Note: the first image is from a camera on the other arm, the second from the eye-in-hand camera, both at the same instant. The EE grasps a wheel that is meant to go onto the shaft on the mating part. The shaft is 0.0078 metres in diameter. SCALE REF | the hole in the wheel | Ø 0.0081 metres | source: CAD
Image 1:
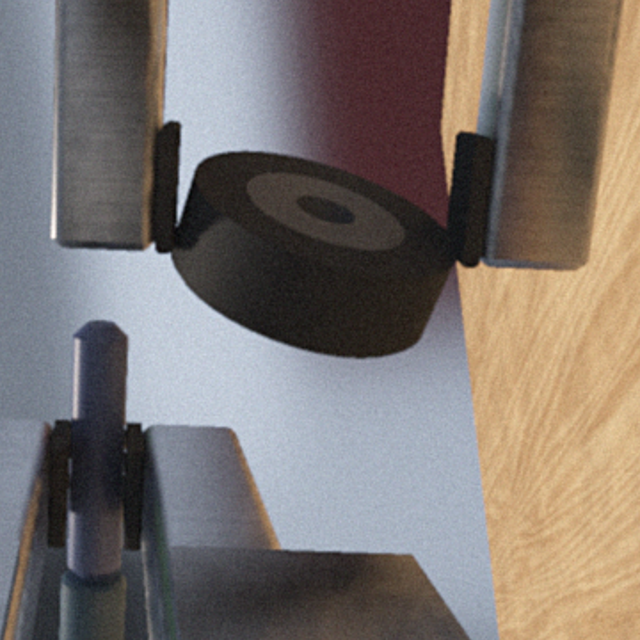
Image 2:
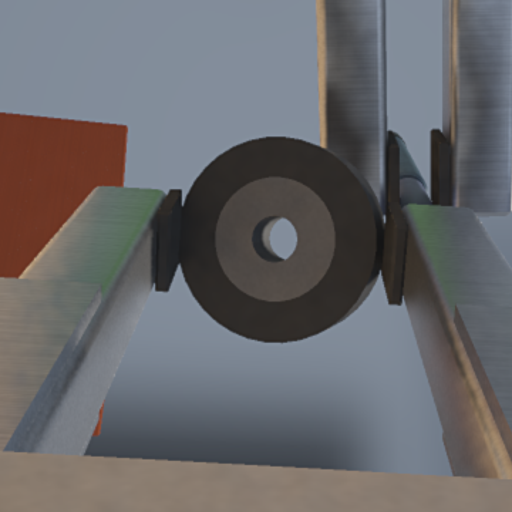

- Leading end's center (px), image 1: (295, 289)
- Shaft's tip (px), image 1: (101, 323)
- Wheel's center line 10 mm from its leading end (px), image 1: (320, 223)
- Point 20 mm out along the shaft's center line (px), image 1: (105, 177)
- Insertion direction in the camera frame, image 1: [-0.03, 0.96, 0.27]
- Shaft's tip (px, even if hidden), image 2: (428, 240)
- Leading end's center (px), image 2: (290, 238)
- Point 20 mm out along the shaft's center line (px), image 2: (443, 273)
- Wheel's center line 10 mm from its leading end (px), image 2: (277, 238)
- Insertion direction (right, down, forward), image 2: [0.00, -0.21, 0.98]
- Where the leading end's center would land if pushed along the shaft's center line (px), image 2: (291, 229)
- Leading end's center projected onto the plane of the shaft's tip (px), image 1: (292, 333)
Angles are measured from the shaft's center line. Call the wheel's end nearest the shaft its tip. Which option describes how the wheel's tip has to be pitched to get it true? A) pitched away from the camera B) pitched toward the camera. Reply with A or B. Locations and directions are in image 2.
B
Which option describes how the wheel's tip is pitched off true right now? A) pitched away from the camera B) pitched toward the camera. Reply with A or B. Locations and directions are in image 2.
A
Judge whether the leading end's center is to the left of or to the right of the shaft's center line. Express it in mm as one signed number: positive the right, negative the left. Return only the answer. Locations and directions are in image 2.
-25.1
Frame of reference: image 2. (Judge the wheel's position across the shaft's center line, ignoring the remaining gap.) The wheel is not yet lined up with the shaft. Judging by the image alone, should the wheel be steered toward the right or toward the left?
Toward the right
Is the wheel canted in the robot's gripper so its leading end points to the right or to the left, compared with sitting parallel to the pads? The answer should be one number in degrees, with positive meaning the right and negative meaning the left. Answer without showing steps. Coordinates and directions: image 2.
+14
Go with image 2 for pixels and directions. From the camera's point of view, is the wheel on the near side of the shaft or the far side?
The near side.
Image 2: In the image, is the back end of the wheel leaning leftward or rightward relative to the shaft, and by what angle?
Leftward, 10°
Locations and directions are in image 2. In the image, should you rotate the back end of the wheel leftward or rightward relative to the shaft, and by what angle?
Rightward, 10°
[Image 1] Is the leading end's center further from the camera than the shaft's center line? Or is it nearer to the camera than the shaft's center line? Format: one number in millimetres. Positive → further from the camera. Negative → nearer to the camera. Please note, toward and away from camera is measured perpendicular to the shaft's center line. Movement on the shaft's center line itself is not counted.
-1.0
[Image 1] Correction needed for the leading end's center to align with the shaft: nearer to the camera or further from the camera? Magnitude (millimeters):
Further, 1.0 mm
